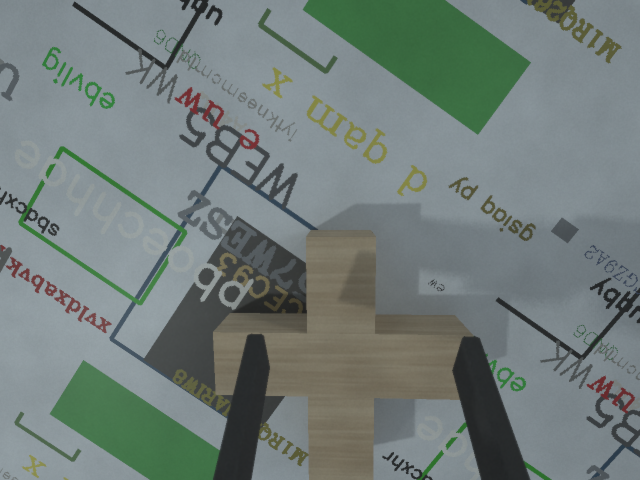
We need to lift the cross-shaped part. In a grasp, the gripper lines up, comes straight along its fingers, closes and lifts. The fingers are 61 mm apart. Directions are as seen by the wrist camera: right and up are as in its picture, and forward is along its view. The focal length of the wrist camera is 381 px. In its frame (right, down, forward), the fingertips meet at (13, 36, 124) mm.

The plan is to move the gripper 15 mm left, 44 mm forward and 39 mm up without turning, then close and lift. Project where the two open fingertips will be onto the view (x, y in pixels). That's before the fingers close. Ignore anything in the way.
(248, 234) and (386, 233)

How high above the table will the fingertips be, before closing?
14 mm

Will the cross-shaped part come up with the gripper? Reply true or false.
true
